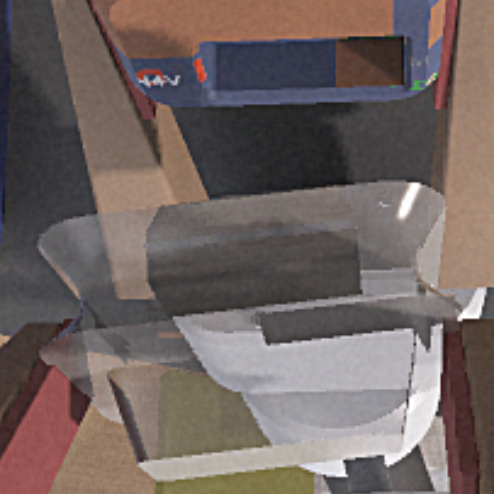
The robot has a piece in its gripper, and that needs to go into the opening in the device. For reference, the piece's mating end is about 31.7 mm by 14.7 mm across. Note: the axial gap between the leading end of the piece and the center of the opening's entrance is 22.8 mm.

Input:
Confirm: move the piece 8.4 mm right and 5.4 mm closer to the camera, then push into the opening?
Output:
Not yet. Tilt the piece's rear end 5 degrees left and 4 degrees farther from the camera, pivoting on its leading end. Then make that move, and slide it straight in.

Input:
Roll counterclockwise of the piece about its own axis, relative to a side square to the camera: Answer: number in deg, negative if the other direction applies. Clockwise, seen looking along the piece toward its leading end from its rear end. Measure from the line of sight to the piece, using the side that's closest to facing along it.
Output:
6

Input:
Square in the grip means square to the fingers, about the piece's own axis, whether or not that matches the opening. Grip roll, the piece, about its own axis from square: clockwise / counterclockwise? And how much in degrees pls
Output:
0 degrees

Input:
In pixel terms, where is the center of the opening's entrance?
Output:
[304, 69]

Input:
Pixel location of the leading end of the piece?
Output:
[253, 214]

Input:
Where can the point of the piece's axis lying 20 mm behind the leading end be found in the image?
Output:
[263, 331]

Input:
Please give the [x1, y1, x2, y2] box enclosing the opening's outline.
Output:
[194, 38, 406, 97]

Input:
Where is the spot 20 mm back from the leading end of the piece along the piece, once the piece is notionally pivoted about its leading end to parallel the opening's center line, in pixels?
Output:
[253, 334]

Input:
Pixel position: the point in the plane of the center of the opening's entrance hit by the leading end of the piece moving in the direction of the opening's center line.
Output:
[253, 85]

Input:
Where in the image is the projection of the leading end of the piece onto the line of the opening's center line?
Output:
[306, 201]
